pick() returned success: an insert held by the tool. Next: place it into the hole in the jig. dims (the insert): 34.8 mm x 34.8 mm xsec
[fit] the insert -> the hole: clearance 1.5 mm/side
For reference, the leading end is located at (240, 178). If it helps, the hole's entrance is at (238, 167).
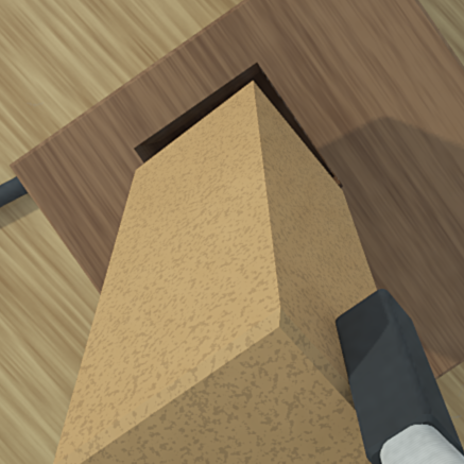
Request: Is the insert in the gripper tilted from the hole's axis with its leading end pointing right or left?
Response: left
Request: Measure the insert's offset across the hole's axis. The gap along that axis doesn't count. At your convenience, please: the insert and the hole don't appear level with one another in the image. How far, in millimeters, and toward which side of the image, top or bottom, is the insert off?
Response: Toward the bottom, 1.9 mm
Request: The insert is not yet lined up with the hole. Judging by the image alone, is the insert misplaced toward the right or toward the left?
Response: Toward the right
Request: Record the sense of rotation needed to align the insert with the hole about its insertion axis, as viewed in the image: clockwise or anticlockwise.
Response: clockwise
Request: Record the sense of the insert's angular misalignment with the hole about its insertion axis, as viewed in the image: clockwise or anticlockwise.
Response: anticlockwise
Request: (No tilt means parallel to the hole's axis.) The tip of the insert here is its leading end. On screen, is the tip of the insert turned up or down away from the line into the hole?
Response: up
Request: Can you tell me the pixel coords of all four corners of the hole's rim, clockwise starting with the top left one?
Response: (133, 148), (257, 61), (343, 186), (219, 271)
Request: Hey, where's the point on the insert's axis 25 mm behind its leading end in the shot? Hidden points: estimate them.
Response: (242, 224)
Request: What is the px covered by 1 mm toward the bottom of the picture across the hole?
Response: 4.0
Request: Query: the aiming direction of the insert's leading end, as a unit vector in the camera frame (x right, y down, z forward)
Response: [-0.04, -0.34, 0.94]
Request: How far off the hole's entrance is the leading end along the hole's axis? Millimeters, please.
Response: Can't tell exactly from nearly end-on: probably 0 to 13 mm. A look from the side would settle it.
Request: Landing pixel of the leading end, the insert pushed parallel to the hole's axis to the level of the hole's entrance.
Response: (242, 175)
